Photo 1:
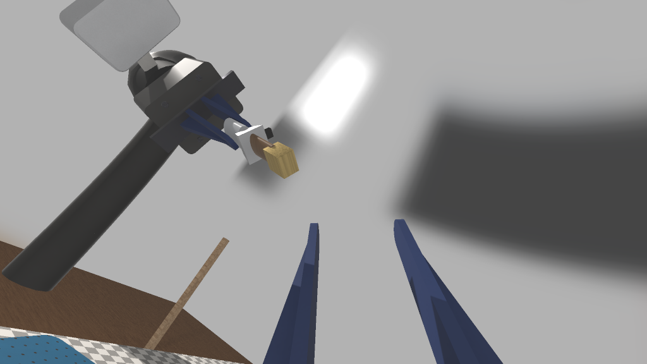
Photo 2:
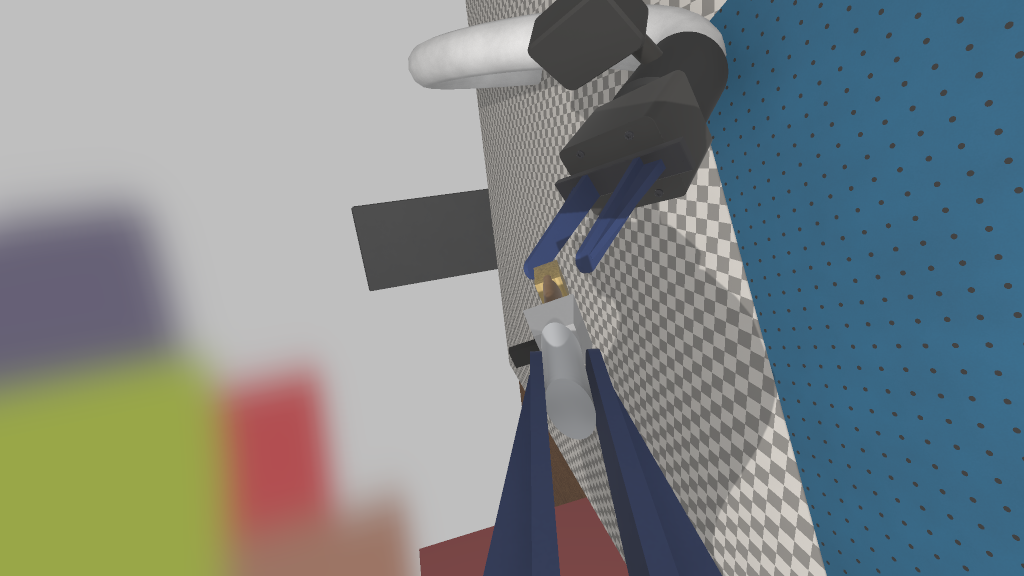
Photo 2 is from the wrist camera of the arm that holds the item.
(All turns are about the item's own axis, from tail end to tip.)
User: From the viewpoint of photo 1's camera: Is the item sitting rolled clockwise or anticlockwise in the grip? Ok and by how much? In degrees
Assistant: clockwise, 18 degrees
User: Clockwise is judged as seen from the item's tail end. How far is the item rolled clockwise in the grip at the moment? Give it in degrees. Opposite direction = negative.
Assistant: -18
